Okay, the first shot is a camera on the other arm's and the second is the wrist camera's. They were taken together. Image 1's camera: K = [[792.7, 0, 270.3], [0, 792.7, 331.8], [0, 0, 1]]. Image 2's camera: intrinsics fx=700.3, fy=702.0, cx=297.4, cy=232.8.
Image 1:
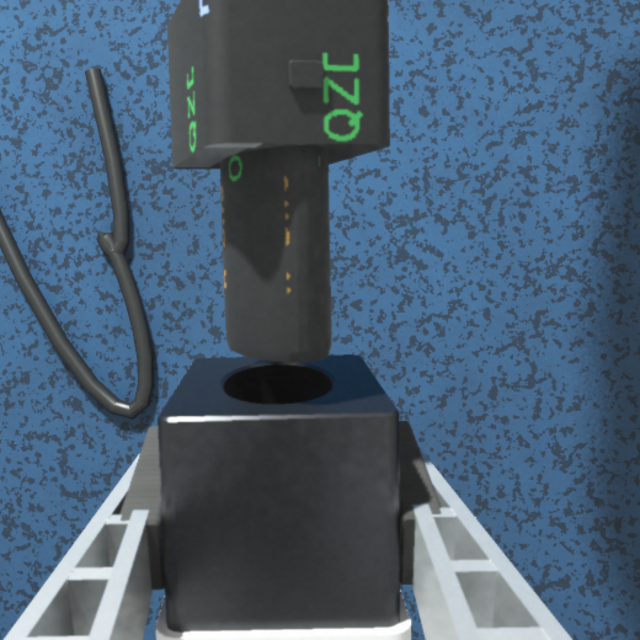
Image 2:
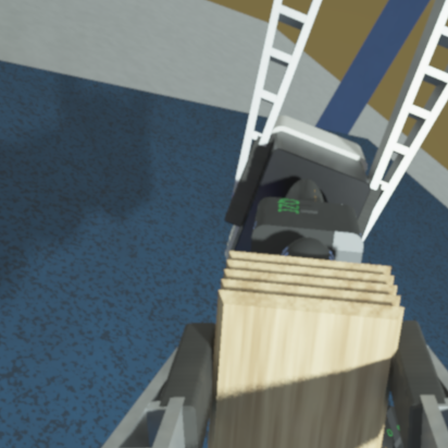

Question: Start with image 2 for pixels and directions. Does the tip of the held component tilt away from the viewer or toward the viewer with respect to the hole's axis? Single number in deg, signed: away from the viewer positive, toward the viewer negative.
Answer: -1
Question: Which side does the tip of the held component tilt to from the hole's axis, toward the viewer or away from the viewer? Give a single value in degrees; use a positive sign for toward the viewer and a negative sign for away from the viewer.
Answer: 1
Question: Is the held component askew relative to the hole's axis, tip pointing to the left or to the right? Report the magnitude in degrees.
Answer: 0 degrees
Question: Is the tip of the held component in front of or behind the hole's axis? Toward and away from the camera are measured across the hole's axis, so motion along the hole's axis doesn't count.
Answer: in front
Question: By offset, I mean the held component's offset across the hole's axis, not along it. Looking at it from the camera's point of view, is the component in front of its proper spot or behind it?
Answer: front
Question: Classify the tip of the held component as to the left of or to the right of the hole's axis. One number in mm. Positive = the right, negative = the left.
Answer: 2.2
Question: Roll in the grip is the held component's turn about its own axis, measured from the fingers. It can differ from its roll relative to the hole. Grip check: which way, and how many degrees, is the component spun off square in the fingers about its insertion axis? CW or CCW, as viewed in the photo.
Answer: CW 6°
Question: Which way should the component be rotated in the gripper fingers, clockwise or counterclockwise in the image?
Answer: Counterclockwise
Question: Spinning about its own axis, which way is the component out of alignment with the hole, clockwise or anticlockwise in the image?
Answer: It's out anticlockwise.
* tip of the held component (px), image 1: (276, 348)
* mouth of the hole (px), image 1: (277, 380)
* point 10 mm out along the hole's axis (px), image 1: (276, 318)
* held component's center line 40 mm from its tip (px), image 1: (268, 80)
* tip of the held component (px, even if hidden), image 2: (301, 228)
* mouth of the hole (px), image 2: (293, 239)
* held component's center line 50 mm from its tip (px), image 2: (301, 298)
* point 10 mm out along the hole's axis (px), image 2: (293, 250)
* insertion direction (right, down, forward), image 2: [0.00, -0.32, 0.95]
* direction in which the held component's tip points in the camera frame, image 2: [0.01, -0.33, 0.94]
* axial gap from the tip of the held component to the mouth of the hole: 6.1 mm
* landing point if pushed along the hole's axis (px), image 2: (301, 222)
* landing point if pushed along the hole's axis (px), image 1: (276, 387)
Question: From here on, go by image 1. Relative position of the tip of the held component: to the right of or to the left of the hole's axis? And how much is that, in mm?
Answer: left, 0.1 mm
